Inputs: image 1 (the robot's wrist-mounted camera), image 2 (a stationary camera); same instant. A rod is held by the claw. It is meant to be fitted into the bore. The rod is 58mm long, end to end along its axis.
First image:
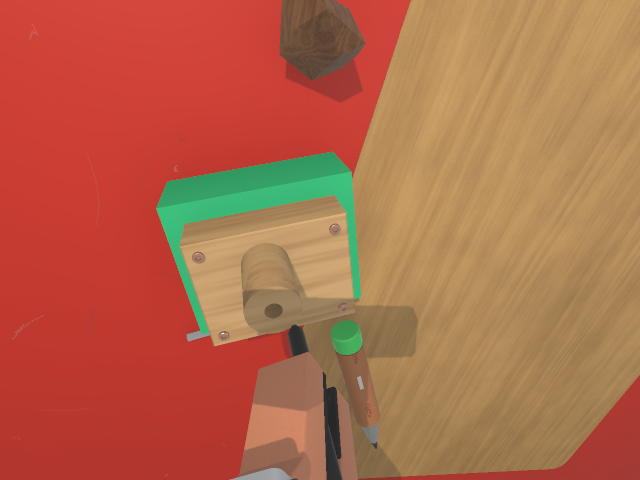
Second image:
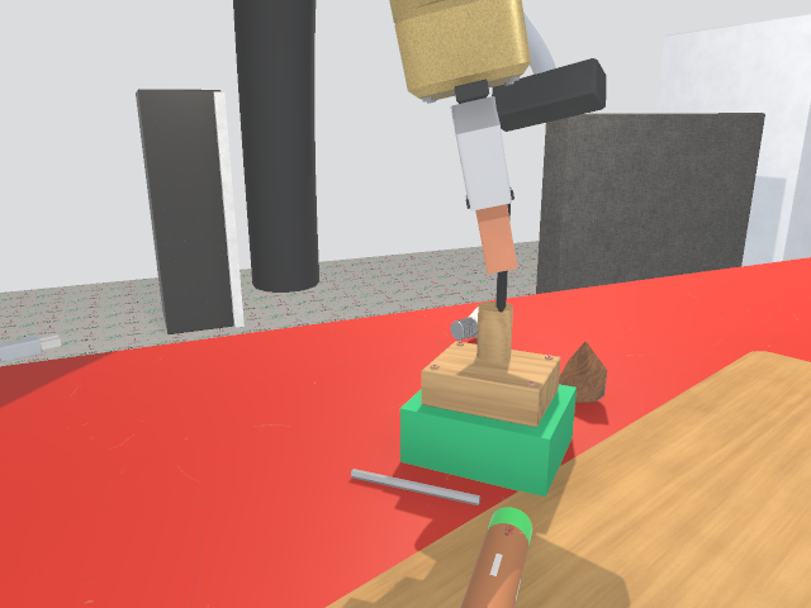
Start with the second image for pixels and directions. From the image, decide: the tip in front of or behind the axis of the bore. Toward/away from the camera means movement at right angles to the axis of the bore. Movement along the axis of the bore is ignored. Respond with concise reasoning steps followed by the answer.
The second image: tip at [500, 311], bore at [495, 306]
The first image: tip at [294, 327], bore at [273, 310]
Let g be the gap along the axis, d the offset away from the second image's camera, and s the offset to the right in the second image
s ≈ 2.9 mm
In the second image it looks -2.7 mm out along the axis: 0.96 g + 0.29 d = -2.7
In the first image it looks 6.8 mm out along the axis: 0.62 g - 0.74 d - 0.25 s = 6.8
Solving: g = 0.2 mm, d = -10.0 mm
Final answer: In front
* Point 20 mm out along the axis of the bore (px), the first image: [281, 354]
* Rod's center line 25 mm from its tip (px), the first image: [307, 385]
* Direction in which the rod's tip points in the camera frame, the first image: [-0.21, -0.46, 0.86]
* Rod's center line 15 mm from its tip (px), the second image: [502, 284]
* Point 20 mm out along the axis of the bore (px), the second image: [497, 271]
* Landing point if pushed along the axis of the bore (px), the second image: [500, 311]
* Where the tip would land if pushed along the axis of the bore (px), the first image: [294, 326]

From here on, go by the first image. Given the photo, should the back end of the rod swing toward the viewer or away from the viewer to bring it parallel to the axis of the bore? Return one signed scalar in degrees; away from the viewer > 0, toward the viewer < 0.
0
